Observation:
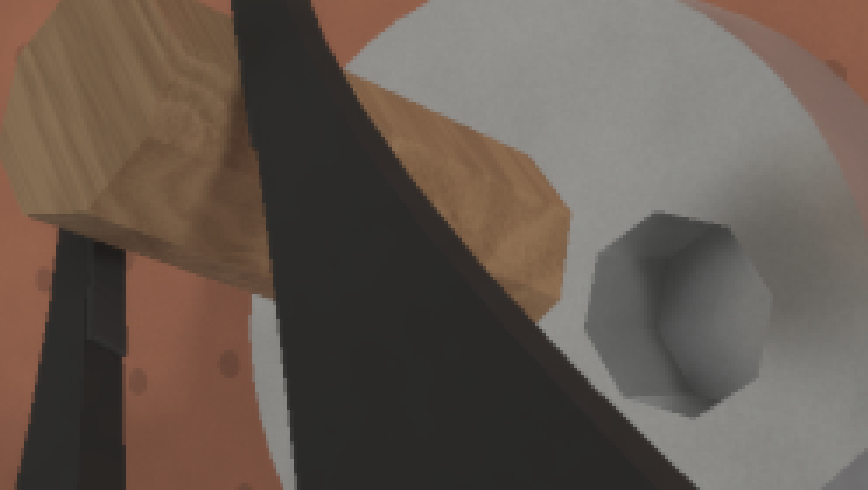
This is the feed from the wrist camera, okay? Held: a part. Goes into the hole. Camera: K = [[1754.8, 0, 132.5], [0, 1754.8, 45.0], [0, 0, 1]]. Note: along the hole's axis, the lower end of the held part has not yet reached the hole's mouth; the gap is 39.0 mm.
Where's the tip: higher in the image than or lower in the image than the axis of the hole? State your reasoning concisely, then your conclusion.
Tip at [482, 255], hole at [674, 313]
Gap along the axis ≈ 39.0 mm
Pushed straight in, it lands at [641, 264]
Its miss has a component of 47.6 px up in the image
Scale that way ≈ 7.33 px/mm
Offset = 47.6 / 7.33 = 6.5 mm
Final answer: higher
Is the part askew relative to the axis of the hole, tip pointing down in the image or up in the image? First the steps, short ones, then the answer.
Tip at [482, 255]
50 mm back along its center line: [184, 136]
If it were straight, that would be at [208, 240]
The difference has a component of 105.7 px up in the image
At about 9.52 px/mm, that's 105.7 / 9.52 = 11.1 mm
Its tail end leans asin(11.1 / 50) = 13° that way, so its tip points down in the image
Final answer: down
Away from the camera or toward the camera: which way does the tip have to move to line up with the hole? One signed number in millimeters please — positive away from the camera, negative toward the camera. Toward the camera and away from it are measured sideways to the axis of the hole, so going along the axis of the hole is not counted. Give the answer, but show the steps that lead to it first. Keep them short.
Tip at [482, 255], hole at [674, 313]
Gap along the axis ≈ 39.0 mm
Pushed straight in, it lands at [641, 264]
Its miss has a component of 33.0 px away from the camera
Scale that way ≈ 6.67 px/mm
Offset = 33.0 / 6.67 = 4.9 mm
Final answer: -4.9
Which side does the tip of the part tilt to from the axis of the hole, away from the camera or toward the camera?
toward
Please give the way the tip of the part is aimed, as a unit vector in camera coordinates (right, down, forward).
[0.75, 0.32, 0.57]
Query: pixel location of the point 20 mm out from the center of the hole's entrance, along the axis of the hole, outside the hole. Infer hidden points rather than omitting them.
[598, 311]
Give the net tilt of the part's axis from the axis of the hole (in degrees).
14°
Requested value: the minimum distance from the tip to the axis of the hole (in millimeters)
8.2 mm
